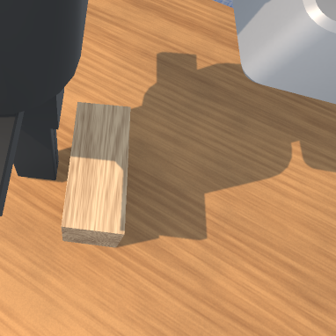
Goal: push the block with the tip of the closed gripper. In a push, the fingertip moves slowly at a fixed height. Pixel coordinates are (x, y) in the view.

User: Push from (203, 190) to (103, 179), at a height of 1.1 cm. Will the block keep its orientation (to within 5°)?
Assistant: Yes.
